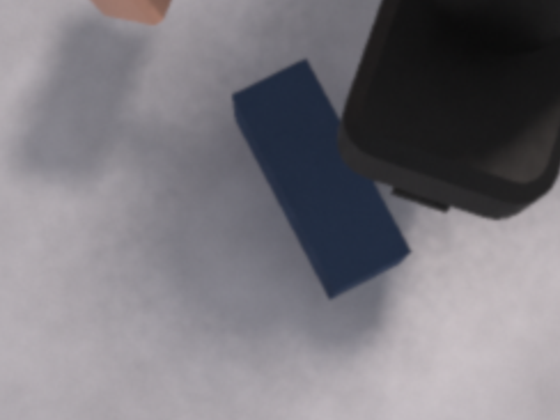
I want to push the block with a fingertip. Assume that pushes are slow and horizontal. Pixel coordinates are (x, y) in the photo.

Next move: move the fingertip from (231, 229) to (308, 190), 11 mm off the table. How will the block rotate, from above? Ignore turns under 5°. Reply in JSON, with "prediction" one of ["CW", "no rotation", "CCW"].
{"prediction": "no rotation"}
